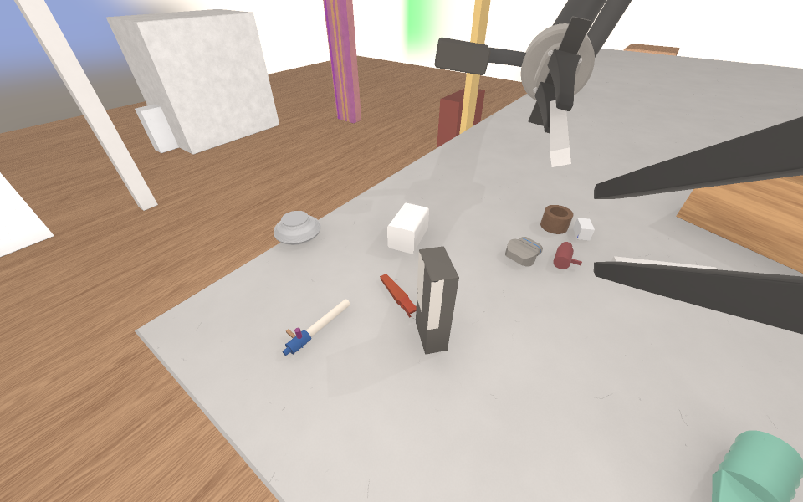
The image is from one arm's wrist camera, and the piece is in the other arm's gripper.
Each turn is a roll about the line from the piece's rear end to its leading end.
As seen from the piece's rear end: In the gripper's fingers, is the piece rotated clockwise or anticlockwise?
Clockwise
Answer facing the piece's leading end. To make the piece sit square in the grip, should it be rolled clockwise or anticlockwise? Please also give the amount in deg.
Clockwise, 31°
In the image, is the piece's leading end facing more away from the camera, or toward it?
Toward
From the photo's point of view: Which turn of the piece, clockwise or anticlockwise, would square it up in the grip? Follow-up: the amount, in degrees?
Clockwise, 31°
